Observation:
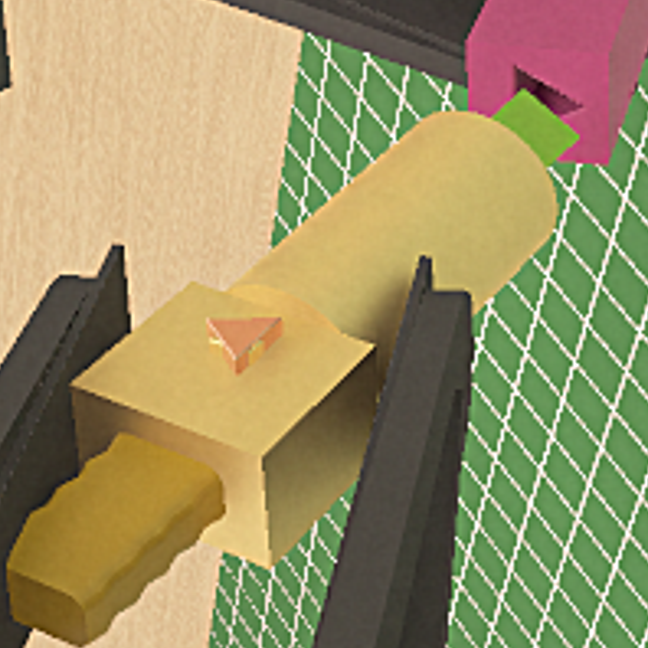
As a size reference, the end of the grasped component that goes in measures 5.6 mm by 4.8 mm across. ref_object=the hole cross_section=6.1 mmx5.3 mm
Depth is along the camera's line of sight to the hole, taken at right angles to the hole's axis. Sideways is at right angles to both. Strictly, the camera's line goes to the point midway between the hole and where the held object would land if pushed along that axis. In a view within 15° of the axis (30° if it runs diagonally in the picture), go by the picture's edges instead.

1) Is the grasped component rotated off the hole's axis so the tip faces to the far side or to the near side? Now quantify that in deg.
Near side, 8 degrees
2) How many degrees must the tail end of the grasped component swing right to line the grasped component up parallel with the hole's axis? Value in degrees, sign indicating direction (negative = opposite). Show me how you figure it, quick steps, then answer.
Tip at (543, 124)
50 mm back along its center line: (87, 553)
If it were straight, that would be at (349, 605)
The difference has a component of 266.9 px left
At about 18.05 px/mm, that's 266.9 / 18.05 = 14.8 mm
Its tail end leans asin(14.8 / 50) = 17° that way, so its tip points right
Final answer: 17
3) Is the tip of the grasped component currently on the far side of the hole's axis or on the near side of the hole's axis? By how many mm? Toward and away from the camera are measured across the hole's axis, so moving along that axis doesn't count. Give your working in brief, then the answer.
Tip at (543, 124), hole at (537, 104)
Gap along the axis ≈ 4.6 mm
Pushed straight in, it lands at (556, 92)
Its miss has a component of 17.3 px to the near side
Scale that way ≈ 11.06 px/mm
Offset = 17.3 / 11.06 = 1.6 mm
Final answer: Near side, 1.6 mm
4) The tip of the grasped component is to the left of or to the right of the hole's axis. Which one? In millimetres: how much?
Right, 1.0 mm
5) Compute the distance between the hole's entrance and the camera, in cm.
17.8 cm
